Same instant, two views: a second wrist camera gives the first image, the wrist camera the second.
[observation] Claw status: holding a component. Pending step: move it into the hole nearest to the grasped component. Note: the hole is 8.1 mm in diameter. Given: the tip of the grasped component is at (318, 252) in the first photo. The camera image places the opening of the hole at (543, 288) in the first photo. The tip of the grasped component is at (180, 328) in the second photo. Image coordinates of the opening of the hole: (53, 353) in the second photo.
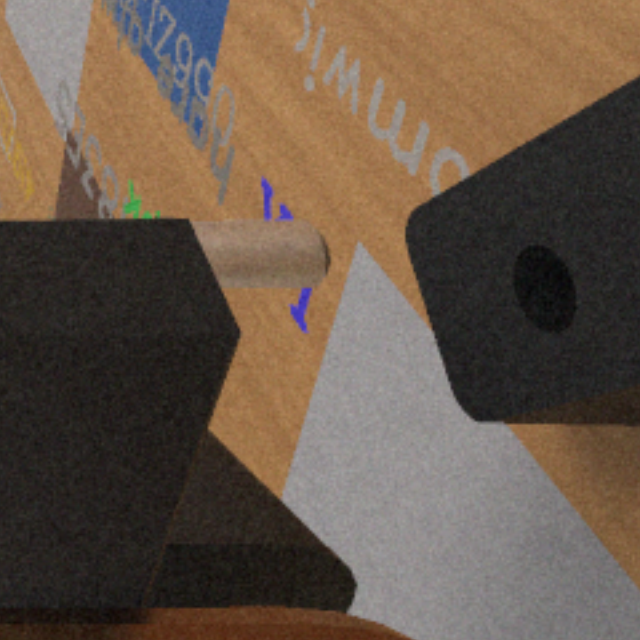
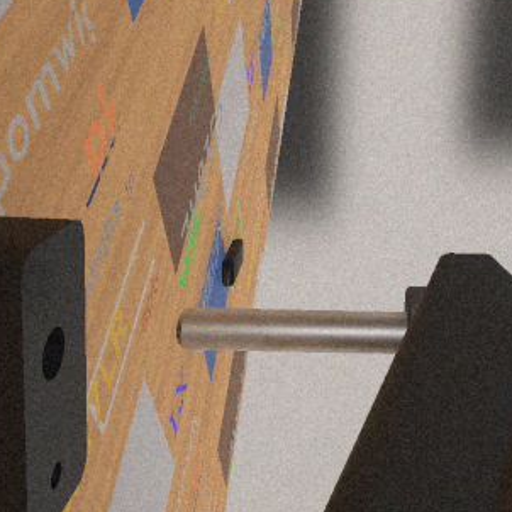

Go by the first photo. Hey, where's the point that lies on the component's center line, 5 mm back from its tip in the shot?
(267, 253)
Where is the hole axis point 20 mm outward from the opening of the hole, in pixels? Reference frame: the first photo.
(329, 284)
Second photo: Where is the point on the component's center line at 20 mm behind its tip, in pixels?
(304, 330)
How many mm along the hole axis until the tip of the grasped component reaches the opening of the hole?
18.6 mm
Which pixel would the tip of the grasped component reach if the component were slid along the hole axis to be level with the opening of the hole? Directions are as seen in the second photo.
(64, 323)
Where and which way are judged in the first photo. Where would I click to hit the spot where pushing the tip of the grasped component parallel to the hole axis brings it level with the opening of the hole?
(507, 256)
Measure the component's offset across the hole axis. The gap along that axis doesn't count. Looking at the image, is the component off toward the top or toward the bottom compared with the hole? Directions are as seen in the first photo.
It's off toward the top of the image.
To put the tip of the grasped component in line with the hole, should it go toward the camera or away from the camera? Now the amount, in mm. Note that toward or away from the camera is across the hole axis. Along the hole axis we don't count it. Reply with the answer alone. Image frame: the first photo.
toward, 4.1 mm
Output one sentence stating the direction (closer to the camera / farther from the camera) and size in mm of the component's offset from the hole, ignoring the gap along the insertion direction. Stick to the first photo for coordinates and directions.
The component is 4.1 mm farther from the camera.
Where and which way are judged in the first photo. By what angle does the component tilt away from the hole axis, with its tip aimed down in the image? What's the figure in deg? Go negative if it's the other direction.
-2
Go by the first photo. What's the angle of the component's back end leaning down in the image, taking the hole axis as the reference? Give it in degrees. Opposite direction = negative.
2
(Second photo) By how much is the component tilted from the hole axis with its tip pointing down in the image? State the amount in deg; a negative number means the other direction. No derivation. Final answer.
1
